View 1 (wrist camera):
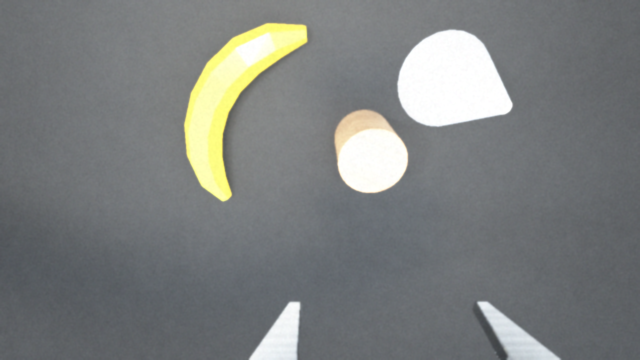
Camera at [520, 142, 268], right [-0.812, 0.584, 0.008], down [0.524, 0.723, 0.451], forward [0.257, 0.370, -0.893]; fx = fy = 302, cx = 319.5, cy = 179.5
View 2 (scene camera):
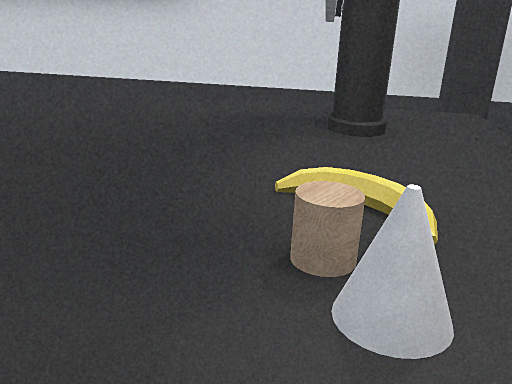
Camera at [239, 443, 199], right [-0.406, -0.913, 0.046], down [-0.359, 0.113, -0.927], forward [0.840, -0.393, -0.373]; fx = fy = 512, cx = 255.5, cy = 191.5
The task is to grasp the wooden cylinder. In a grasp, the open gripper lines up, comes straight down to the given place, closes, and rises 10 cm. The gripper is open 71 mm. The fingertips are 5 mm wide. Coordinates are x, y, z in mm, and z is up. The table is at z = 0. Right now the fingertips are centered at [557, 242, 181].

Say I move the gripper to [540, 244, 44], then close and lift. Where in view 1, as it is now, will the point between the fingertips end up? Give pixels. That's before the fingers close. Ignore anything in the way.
[371, 159]

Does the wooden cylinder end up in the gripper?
Yes
